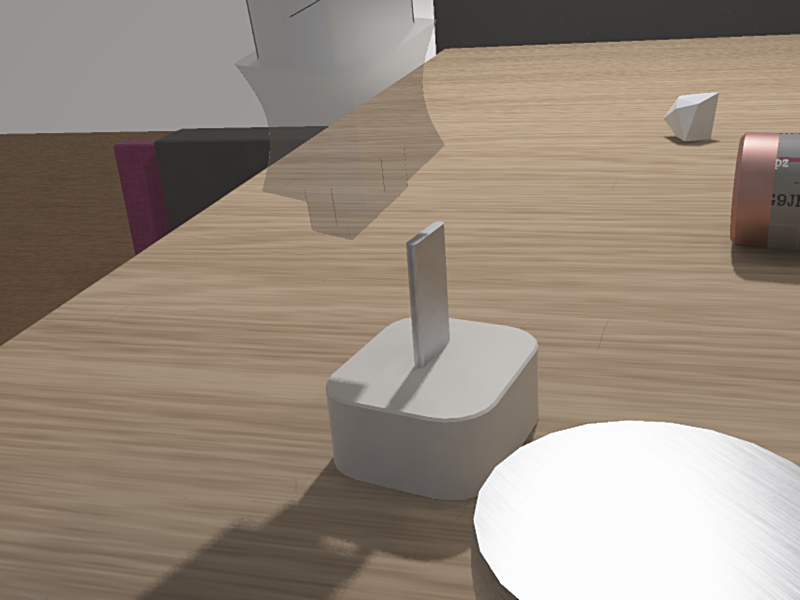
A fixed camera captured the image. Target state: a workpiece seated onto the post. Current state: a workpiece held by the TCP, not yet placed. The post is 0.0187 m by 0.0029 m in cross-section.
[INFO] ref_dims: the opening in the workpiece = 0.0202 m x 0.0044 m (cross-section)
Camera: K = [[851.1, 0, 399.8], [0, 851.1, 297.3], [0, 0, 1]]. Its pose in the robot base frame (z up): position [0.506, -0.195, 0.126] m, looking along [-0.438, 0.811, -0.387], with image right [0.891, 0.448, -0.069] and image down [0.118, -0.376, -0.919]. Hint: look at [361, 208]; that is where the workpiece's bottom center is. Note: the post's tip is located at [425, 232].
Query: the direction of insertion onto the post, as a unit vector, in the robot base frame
[0.00, 0.00, -1.00]
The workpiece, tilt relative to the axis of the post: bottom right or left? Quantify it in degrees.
right, 2 degrees
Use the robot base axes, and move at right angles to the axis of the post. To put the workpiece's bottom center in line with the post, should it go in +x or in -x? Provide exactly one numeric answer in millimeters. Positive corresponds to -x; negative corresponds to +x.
-19.6
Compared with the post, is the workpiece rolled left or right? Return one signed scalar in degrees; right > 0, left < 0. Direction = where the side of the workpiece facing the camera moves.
-4
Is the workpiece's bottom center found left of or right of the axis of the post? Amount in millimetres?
left, 16.0 mm
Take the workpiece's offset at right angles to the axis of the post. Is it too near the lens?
No
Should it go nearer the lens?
Yes
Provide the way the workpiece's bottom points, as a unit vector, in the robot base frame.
[-0.08, 0.23, -0.97]
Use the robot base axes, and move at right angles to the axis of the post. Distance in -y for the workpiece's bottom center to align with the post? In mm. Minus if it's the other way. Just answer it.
2.6
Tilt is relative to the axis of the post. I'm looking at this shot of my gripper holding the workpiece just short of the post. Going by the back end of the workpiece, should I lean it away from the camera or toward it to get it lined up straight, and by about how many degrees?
Away from the camera, 14°
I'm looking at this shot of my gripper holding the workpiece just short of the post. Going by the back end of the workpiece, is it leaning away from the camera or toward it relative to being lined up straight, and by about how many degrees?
Toward the camera, 14°
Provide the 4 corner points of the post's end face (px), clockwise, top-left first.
[404, 244], [435, 221], [445, 222], [415, 245]
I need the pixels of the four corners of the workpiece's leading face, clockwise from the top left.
[310, 230], [369, 178], [409, 186], [352, 241]
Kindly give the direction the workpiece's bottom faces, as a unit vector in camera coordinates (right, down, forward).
[0.09, 0.80, 0.60]
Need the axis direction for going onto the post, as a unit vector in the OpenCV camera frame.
[0.07, 0.92, 0.39]
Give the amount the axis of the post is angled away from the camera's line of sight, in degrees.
71 degrees
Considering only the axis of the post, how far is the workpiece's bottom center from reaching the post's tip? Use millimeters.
4.2 mm
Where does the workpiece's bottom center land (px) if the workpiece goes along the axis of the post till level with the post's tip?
[362, 223]
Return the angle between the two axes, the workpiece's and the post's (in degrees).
14 degrees
